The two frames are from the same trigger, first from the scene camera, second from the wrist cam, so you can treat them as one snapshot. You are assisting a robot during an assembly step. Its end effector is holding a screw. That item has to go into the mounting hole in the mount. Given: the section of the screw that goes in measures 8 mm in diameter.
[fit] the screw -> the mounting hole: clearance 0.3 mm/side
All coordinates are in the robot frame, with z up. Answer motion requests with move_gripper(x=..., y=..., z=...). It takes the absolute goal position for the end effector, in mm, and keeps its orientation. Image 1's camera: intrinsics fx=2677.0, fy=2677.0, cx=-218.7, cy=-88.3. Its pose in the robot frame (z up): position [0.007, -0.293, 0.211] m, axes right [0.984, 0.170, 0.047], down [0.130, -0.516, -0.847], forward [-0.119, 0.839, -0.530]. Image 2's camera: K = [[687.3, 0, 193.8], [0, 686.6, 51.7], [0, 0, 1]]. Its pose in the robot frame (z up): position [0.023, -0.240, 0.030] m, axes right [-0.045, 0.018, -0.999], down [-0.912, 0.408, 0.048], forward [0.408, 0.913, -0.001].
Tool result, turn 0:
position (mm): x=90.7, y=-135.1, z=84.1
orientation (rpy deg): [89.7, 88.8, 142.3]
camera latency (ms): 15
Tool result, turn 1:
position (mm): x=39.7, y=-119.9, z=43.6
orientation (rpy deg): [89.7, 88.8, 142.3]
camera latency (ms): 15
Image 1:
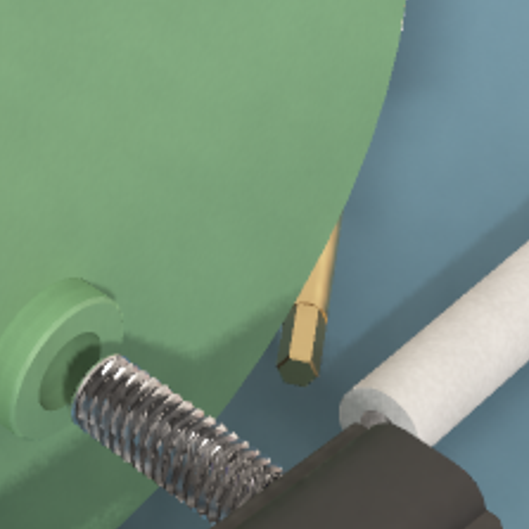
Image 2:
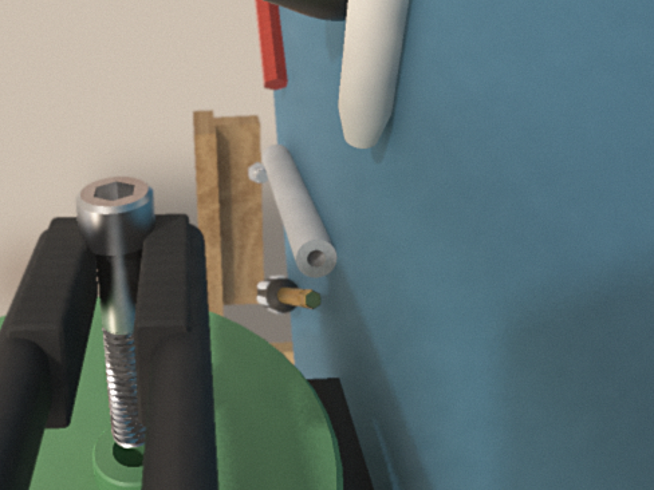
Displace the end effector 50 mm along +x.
move_gripper(x=89.7, y=-119.9, z=43.6)
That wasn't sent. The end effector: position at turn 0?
x=90.7, y=-135.1, z=84.1
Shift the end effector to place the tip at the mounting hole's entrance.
move_gripper(x=37.1, y=-118.0, z=43.5)
